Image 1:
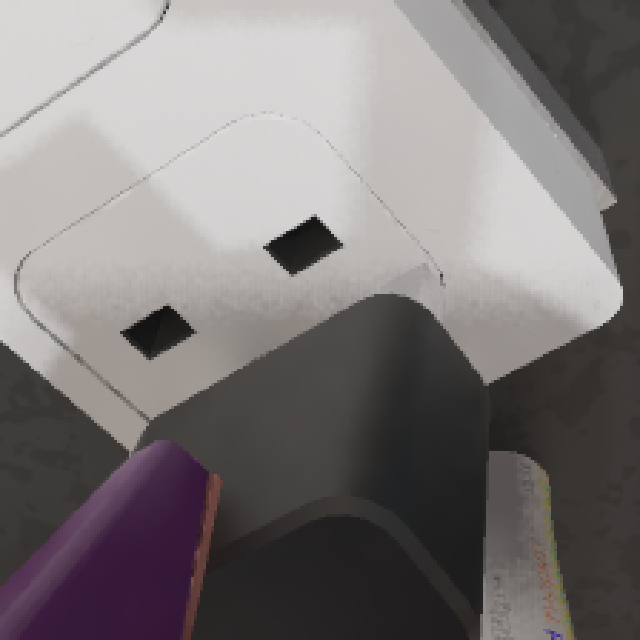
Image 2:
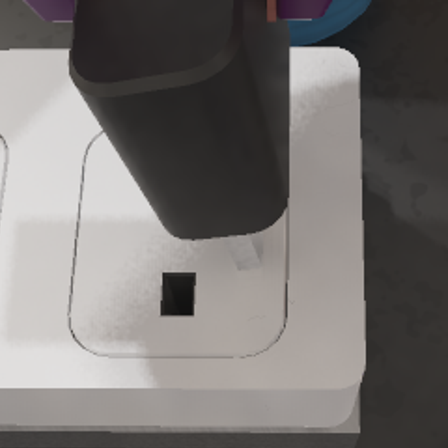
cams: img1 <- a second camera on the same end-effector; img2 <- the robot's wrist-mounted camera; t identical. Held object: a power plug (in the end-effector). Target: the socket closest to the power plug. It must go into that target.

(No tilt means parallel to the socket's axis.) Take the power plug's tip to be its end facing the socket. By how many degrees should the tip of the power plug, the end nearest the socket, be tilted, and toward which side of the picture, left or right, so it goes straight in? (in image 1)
7.5° to the left
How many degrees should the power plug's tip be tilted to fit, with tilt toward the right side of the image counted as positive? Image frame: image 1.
-7.5°
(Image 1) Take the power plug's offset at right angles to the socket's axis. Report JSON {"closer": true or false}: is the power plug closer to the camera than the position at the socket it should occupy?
{"closer": false}
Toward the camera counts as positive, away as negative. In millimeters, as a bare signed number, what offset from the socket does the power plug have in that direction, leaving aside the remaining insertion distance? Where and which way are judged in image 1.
-3.0
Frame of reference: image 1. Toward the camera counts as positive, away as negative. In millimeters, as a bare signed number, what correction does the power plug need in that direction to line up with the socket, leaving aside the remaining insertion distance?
3.0
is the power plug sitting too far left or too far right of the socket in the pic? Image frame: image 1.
too far right
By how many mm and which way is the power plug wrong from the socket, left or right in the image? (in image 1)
13.3 mm right
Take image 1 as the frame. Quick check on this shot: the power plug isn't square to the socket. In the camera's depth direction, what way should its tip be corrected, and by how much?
Toward the camera, 7.1°
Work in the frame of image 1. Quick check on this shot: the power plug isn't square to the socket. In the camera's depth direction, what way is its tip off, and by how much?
Away from the camera, 7.1°
